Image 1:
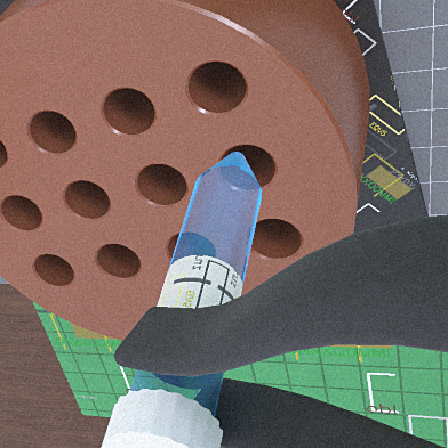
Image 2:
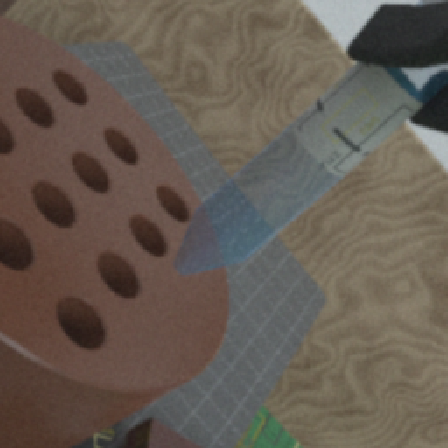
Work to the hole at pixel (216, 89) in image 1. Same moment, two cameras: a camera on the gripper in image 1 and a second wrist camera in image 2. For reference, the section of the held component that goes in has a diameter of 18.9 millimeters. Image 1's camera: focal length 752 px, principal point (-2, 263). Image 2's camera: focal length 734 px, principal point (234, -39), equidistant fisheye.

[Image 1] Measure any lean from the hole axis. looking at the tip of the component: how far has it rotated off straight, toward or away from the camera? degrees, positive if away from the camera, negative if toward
-2°
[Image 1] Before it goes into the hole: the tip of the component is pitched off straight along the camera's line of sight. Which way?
Toward the lens
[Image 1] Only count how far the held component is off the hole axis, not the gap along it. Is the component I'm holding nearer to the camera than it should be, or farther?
It's nearer than it should be.
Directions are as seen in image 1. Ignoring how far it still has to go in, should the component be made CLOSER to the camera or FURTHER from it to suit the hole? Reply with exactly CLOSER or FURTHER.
FURTHER
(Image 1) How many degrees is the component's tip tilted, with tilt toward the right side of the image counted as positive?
-2°
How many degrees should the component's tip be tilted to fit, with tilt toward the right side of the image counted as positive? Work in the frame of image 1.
2°
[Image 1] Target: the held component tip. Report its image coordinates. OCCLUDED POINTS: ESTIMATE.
(236, 158)
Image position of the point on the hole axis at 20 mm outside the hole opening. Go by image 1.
(204, 117)
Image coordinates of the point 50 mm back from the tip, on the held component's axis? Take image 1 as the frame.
(206, 271)
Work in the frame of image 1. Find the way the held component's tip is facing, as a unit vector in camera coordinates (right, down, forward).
[0.36, -0.68, 0.64]
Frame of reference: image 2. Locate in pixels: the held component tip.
(180, 268)
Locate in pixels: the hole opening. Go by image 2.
(82, 321)
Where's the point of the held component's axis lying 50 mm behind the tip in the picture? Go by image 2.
(308, 157)
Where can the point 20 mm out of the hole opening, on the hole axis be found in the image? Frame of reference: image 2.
(121, 293)
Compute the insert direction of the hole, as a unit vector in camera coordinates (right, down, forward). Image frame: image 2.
[-0.72, 0.67, 0.21]
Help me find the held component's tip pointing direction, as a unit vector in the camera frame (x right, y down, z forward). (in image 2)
[-0.68, 0.71, 0.21]
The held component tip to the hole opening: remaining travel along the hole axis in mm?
54 mm
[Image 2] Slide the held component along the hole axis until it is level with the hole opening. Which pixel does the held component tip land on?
(62, 349)
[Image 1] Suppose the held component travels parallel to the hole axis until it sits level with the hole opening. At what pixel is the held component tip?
(264, 74)
